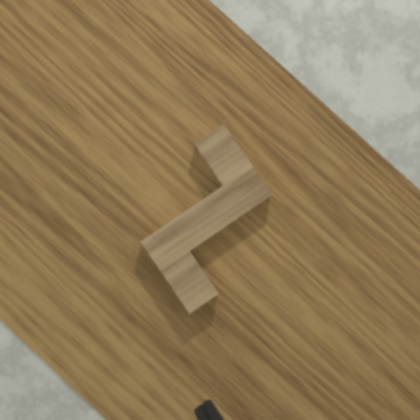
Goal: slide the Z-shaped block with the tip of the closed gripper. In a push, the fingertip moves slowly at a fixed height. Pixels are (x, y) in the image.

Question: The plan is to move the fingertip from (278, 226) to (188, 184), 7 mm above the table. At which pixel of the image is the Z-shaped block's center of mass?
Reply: (206, 218)

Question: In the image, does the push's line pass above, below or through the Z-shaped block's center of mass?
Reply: Above it

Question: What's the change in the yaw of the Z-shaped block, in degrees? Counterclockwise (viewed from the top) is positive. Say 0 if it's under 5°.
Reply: 40
